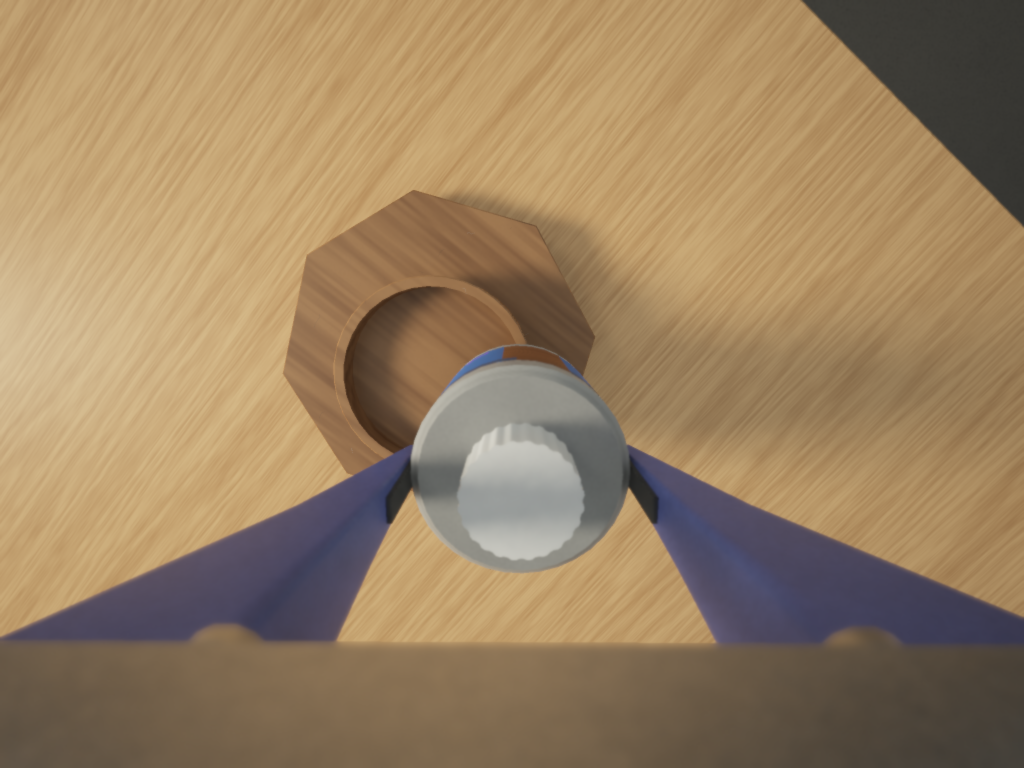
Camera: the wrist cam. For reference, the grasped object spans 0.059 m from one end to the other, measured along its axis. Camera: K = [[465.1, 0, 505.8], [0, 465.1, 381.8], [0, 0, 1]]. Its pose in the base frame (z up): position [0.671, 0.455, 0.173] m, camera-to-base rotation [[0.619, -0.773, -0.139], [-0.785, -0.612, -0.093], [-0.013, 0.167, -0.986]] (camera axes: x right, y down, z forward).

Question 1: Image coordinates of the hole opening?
(432, 377)
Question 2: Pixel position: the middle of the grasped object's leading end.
(518, 419)
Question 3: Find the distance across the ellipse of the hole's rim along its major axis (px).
181
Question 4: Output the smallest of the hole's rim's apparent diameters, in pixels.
174
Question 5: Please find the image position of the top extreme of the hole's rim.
(430, 286)
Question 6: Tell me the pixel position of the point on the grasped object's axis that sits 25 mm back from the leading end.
(518, 444)
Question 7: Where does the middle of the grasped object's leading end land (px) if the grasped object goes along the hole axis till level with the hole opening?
(518, 418)
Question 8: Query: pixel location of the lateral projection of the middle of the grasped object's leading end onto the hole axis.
(432, 377)
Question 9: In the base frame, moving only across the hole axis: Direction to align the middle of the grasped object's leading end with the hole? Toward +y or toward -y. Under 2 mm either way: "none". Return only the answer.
+y
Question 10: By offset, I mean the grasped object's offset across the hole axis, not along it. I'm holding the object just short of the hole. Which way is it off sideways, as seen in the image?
Right.
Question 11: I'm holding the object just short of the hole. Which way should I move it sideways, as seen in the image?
Left.
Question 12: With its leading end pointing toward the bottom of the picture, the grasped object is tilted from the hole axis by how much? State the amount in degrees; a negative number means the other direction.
-0.8
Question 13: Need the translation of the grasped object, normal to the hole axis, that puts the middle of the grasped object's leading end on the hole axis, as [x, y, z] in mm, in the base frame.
[-6.1, 28.3, 0.0]
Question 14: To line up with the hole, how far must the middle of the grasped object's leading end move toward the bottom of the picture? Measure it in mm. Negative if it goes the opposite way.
-13
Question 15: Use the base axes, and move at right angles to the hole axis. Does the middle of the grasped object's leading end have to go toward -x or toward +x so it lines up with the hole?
-x
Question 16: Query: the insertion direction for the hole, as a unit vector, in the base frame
[0.00, 0.00, -1.00]
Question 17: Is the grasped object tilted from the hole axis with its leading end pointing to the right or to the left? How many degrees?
0.3° right
